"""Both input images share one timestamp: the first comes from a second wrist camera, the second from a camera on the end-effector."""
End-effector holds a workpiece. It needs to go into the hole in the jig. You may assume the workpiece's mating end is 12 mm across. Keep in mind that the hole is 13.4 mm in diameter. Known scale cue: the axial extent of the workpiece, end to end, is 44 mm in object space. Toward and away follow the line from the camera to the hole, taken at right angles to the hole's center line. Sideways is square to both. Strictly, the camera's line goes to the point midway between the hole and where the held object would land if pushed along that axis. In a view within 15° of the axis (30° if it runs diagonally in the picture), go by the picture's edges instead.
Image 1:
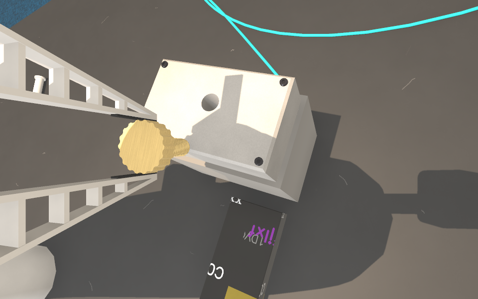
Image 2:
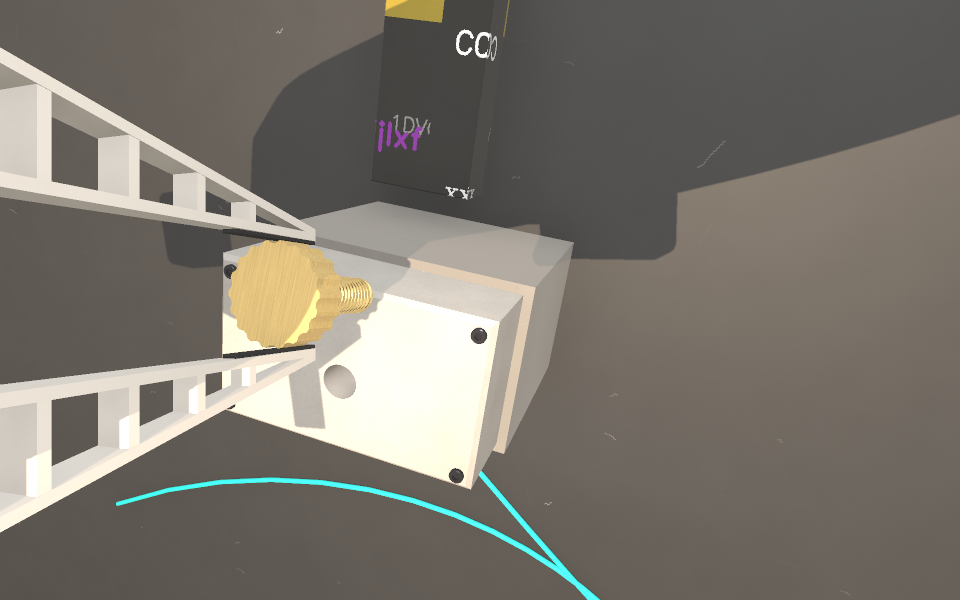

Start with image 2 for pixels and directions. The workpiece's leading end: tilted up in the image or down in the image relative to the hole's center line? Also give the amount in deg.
13° down

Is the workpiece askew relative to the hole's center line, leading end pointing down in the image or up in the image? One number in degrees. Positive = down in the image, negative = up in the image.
13

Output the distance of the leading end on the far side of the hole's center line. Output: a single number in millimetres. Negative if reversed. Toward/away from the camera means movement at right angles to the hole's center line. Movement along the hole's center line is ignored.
-29.4

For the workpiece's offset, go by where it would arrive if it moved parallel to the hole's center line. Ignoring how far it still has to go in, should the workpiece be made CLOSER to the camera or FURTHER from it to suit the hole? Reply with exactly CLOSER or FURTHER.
FURTHER
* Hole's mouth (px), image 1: (210, 102)
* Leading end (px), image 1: (182, 147)
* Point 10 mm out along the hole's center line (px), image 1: (204, 96)
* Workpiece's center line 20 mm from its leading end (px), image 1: (165, 147)
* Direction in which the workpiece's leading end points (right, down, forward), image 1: [0.32, 0.00, 0.95]
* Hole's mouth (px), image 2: (339, 381)
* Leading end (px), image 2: (358, 295)
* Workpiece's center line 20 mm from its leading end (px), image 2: (324, 294)
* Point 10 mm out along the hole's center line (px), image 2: (324, 393)
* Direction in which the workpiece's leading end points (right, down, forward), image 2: [0.32, 0.00, 0.95]
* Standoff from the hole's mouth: 3.9 mm
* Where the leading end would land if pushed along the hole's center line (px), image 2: (363, 292)
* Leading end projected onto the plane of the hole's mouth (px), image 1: (185, 148)

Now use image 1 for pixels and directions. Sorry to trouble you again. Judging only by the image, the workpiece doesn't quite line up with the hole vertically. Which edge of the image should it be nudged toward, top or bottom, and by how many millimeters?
Top, 35.9 mm

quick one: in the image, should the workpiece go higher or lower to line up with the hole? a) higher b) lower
a
